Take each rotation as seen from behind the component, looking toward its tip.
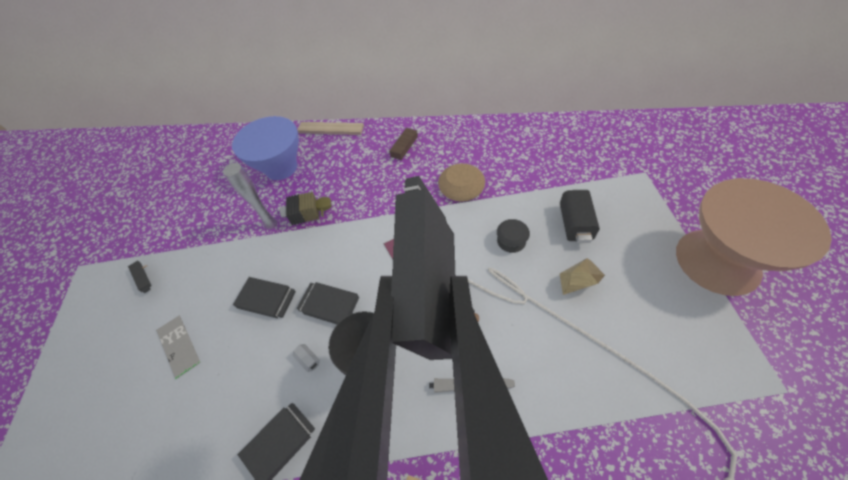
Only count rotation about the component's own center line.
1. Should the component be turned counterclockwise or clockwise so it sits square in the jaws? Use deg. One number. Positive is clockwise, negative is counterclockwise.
20
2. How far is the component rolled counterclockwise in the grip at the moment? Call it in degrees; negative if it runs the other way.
20
